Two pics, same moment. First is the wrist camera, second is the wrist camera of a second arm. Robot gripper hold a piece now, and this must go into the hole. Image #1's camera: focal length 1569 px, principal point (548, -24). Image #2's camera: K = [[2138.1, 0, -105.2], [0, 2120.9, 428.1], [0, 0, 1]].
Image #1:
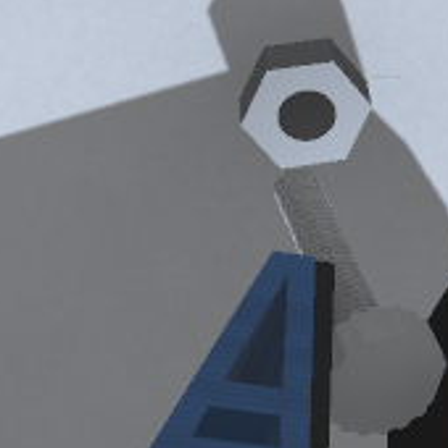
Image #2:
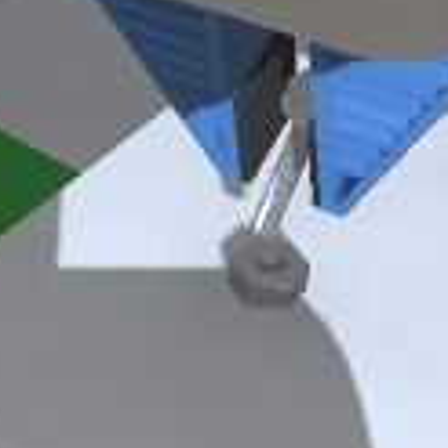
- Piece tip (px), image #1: (295, 184)
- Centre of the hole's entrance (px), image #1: (306, 115)
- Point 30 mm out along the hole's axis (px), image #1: (333, 310)
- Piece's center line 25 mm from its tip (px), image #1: (379, 370)
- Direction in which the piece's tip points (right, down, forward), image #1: [-0.38, -0.45, 0.81]
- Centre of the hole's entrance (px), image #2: (270, 261)
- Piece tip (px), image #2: (263, 227)
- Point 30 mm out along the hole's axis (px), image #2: (296, 96)
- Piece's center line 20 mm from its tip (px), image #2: (306, 127)
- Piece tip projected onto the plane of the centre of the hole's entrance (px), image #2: (257, 269)
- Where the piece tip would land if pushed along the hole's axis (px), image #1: (289, 139)
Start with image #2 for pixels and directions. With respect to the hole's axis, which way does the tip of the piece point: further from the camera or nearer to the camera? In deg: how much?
Further, 4 degrees
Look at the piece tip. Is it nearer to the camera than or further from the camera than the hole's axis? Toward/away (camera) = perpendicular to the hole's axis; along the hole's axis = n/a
Nearer
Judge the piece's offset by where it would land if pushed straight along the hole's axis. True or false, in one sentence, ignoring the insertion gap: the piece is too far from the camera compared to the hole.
False, it is not too far from the camera.
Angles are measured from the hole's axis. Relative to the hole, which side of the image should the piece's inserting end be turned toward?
Right
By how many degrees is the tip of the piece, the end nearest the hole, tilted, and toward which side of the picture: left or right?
11° to the left
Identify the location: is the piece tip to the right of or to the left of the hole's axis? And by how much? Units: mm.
Left, 1.7 mm
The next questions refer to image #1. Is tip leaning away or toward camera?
toward
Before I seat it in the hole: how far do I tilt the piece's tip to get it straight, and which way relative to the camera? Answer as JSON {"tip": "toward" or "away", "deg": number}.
{"tip": "away", "deg": 5}
